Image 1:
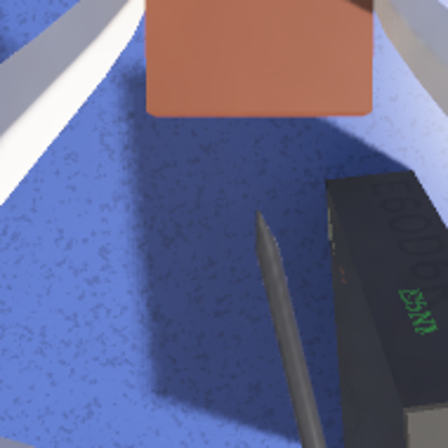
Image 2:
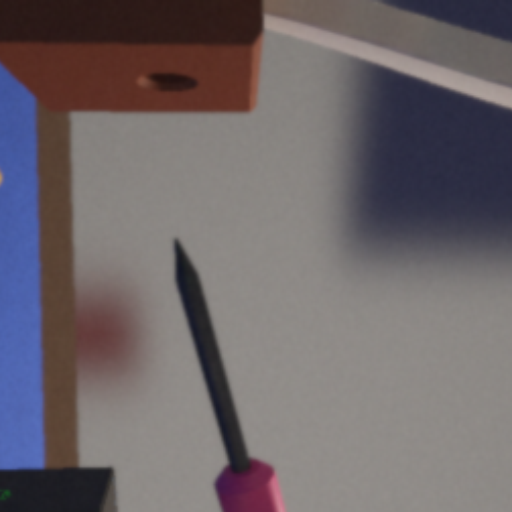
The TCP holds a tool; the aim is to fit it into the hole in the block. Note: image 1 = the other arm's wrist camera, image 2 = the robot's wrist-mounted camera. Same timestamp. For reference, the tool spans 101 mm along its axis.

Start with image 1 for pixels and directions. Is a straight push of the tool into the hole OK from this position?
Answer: Not yet. Tilt the tool's tail end 14.0 degrees left and 13.3 degrees to the far side, pivoting on its tip. Then push it straight in.
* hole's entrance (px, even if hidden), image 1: (255, 89)
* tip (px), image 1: (257, 210)
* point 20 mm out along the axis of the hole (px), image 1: (255, 214)
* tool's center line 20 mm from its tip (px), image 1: (289, 343)
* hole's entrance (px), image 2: (167, 82)
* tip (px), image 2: (175, 238)
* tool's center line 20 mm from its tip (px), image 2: (213, 369)
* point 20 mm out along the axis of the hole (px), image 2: (175, 243)
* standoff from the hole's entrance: 19.4 mm
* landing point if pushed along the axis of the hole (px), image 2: (168, 83)
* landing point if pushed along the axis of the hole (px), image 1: (257, 89)
